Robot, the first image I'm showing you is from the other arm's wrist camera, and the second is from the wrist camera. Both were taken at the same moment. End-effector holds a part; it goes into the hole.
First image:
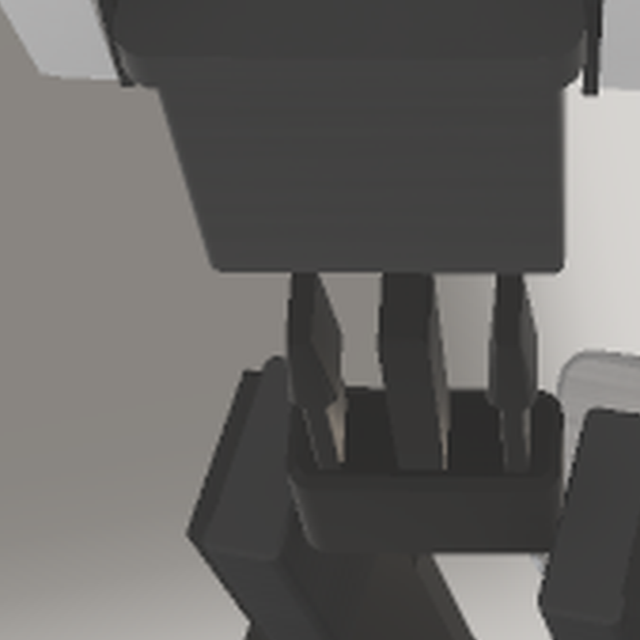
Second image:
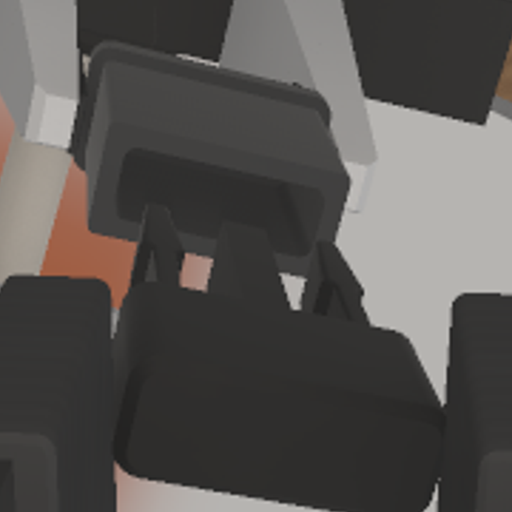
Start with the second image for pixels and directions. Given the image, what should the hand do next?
It's lined up and straight, so guide it straight in.
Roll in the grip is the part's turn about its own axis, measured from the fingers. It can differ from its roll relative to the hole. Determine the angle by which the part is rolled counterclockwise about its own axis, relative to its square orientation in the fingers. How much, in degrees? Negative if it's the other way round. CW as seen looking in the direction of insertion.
-12.9
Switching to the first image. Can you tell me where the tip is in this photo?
[404, 305]
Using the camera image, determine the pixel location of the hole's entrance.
[390, 200]
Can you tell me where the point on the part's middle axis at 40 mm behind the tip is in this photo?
[434, 497]
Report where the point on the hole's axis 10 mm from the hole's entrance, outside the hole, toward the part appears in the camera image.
[400, 265]
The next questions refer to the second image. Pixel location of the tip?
[234, 257]
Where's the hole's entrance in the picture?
[220, 203]
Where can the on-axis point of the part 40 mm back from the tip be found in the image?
[282, 431]
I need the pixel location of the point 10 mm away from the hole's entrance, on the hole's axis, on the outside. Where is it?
[228, 234]
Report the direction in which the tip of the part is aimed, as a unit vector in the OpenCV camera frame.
[-0.17, -0.45, 0.88]
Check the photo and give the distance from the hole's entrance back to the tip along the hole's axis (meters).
0.0164 m
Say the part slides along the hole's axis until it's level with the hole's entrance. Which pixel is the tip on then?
[221, 204]
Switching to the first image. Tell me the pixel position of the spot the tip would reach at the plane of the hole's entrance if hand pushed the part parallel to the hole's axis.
[388, 201]
